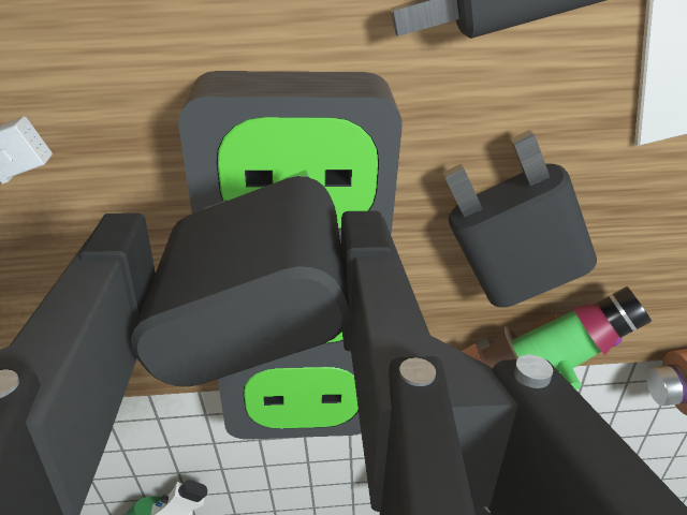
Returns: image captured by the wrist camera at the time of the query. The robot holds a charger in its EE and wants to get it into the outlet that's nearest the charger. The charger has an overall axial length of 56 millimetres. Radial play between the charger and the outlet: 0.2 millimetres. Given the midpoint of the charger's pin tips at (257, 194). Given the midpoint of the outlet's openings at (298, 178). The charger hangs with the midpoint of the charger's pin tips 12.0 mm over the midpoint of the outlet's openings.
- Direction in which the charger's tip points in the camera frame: [-0.07, -0.54, 0.84]
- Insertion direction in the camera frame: [-0.06, -0.60, 0.80]
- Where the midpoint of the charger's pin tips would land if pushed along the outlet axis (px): (260, 172)
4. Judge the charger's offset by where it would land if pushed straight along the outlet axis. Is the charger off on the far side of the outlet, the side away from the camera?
No
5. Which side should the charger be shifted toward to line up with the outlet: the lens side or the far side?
the far side
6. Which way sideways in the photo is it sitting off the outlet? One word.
left
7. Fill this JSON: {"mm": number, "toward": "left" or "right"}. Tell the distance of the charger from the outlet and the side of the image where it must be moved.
{"mm": 10.6, "toward": "right"}
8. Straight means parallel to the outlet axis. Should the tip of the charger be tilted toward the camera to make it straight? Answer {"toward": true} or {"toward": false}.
{"toward": true}
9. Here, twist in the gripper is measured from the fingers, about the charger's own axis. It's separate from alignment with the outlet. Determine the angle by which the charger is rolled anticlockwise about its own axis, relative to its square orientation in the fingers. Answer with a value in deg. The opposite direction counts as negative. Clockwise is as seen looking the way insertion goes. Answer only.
22
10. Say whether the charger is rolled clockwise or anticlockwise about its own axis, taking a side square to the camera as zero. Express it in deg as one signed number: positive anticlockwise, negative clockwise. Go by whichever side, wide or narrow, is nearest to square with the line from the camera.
32
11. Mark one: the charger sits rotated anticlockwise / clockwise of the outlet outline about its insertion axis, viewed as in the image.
anticlockwise
